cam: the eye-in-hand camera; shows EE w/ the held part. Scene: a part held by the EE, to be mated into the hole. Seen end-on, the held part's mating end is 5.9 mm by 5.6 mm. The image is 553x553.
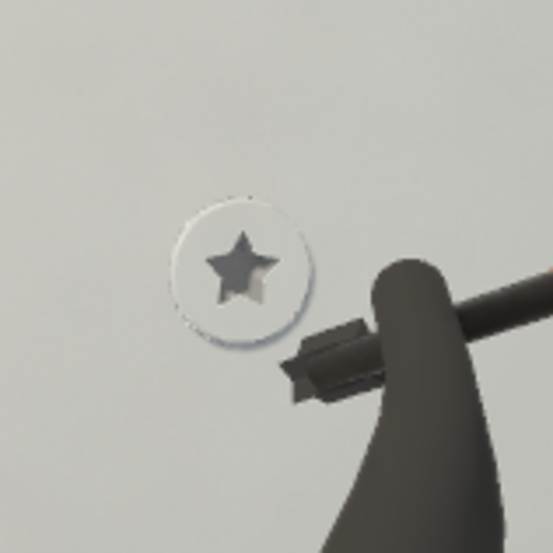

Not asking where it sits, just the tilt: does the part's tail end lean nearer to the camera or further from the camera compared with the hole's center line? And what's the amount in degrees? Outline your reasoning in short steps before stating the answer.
Tip at (305, 375)
20 mm back along its center line: (461, 323)
If it were straight, that would be at (389, 404)
The difference has a component of 57.4 px further from the camera
At about 12.27 px/mm, that's 57.4 / 12.27 = 4.7 mm
Its tail end leans asin(4.7 / 20) = 14° that way, so its tip points nearer to the camera
Answer: 14° further
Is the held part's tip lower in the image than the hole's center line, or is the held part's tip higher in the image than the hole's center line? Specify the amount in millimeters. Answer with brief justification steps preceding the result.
Tip at (305, 375), hole at (242, 272)
Gap along the axis ≈ 25.9 mm
Pushed straight in, it lands at (219, 344)
Its miss has a component of 76.0 px toward the bottom of the picture
Scale that way ≈ 10.6 px/mm
Offset = 76.0 / 10.6 = 7.2 mm
Answer: 7.2 mm lower
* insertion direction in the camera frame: [-0.27, -0.07, 0.96]
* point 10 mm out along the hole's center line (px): (274, 279)
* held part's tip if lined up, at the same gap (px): (331, 293)
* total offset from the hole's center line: 7.2 mm
